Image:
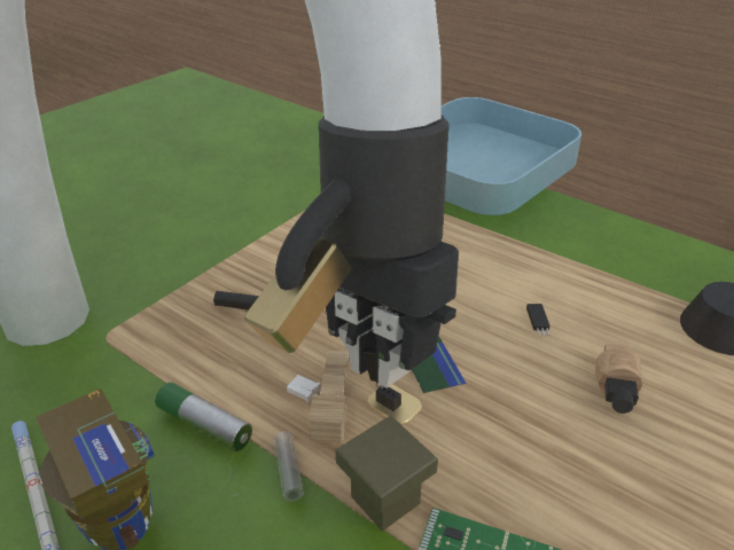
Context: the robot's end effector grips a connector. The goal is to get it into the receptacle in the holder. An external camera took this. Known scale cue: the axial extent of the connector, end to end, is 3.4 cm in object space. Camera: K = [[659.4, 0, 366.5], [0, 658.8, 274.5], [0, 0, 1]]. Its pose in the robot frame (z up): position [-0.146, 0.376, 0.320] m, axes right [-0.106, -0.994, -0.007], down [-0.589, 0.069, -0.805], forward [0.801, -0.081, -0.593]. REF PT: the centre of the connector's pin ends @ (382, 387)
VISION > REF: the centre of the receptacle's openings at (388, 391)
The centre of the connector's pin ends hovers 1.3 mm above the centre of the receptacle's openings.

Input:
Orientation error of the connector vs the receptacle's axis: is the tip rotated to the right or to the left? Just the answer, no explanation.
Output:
Right
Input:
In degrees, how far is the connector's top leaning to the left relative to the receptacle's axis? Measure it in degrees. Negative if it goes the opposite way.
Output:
9.8
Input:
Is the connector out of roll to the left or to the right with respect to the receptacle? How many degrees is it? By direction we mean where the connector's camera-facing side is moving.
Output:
Hard to tell from this view: somewhere between 17.0 deg right and 46.0 deg right. A closer look or another angle would help.
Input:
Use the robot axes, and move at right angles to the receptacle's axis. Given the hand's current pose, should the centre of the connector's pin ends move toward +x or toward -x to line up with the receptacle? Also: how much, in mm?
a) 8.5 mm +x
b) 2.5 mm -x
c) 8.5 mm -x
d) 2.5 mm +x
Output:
b
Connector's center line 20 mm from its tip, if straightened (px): (382, 365)
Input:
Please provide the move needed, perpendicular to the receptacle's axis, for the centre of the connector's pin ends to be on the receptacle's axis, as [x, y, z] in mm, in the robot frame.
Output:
[-2.5, -3.8, 0.0]
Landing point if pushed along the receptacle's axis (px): (382, 389)
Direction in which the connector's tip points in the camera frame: [0.18, 0.77, 0.61]
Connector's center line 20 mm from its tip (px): (376, 366)
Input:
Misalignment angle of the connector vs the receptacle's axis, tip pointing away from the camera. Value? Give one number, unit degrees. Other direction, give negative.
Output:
2.5
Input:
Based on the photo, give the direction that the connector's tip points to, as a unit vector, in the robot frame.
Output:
[0.02, -0.18, -0.98]
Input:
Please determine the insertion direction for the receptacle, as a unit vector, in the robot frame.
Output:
[0.00, 0.00, -1.00]
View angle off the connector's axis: 42.4 deg
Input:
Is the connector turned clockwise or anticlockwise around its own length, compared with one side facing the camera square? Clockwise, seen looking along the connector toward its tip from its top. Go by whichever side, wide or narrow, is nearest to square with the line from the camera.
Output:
Clockwise
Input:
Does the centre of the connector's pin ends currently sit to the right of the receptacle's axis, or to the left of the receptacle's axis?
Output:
Left
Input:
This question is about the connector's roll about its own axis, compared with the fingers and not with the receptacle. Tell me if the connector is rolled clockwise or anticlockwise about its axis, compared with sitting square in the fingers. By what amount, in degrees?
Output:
Can't tell exactly from this view: somewhere between 2.0 deg clockwise and 27.0 deg anticlockwise. I'd look again from closer, or from another side.
